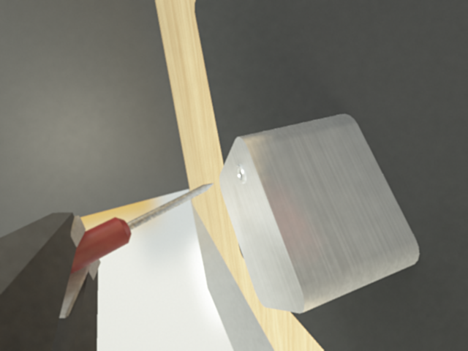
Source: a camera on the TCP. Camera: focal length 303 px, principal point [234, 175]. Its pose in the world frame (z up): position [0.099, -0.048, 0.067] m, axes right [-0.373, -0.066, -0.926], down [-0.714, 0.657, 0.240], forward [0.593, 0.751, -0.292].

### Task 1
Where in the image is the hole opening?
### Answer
[239, 174]
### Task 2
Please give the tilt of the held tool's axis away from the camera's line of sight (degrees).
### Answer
61
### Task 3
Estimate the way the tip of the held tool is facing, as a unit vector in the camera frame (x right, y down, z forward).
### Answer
[0.74, -0.38, 0.55]
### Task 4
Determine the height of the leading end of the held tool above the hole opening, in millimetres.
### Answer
8.1
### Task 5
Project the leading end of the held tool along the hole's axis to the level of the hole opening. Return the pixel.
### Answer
[232, 178]
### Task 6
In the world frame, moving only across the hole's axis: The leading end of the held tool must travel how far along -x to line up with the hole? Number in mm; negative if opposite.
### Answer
+6.3
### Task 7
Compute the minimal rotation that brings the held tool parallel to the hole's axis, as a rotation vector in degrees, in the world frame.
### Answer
[-6, 19, 0]
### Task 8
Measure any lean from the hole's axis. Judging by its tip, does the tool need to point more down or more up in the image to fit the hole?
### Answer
down
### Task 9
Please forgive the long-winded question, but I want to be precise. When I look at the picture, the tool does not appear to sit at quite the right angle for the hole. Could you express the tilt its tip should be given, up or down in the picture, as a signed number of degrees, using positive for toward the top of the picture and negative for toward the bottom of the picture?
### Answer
-11°
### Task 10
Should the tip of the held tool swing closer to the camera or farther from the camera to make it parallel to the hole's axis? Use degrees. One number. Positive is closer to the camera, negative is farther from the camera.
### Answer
+17
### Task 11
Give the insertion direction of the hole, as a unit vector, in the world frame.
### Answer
[0.00, 0.00, -1.00]
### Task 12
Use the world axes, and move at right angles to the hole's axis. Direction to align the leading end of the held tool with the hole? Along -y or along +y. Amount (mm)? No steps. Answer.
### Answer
9.4 mm -y
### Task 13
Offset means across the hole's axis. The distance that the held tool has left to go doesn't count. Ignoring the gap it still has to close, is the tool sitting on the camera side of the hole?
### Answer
No
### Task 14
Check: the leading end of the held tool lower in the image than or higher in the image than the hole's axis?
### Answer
lower
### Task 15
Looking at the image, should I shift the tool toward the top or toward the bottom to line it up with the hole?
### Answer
Shift it toward the top of the image.
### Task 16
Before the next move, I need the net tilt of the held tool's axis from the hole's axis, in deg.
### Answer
20
